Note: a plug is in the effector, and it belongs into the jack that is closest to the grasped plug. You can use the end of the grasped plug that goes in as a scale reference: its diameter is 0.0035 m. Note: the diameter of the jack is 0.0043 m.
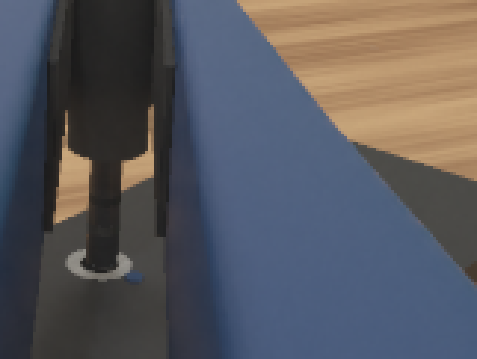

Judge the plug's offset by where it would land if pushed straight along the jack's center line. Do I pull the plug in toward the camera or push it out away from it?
Push it out away from the camera, 3 mm.

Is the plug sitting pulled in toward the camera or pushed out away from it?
Pulled in toward the camera, 3 mm.

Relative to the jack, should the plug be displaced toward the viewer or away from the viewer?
Away from the viewer
